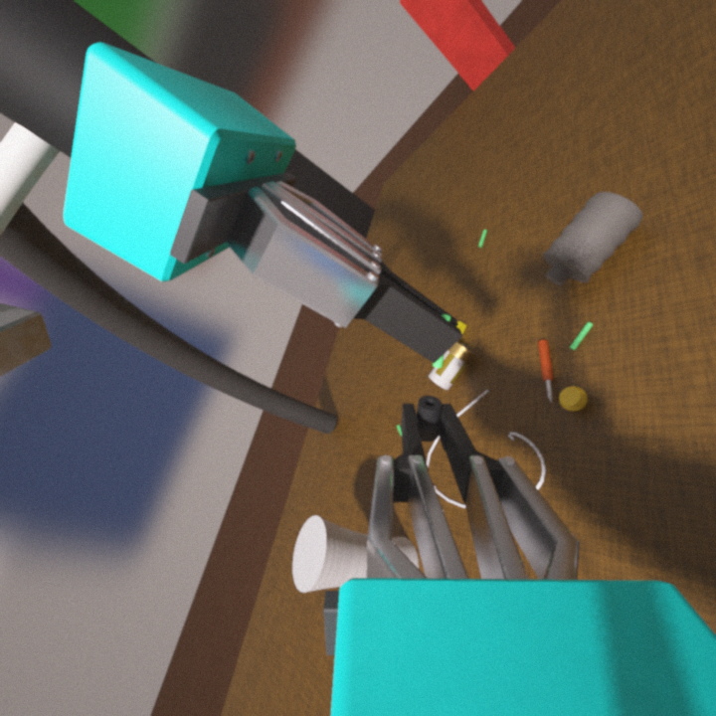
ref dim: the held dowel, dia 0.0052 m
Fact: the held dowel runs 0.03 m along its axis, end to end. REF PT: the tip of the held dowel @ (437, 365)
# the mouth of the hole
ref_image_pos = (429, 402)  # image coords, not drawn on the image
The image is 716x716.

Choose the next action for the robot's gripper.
Move the held dowel 1.3 mm left. Then push it straight in.
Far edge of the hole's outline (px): (430, 399)
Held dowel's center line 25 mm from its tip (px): (443, 325)
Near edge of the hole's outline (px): (429, 405)
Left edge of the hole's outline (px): (424, 401)
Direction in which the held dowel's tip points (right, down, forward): [-0.01, 0.85, 0.52]
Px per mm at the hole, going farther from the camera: 1.0
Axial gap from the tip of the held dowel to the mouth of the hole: 27.7 mm
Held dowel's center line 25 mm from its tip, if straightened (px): (443, 325)
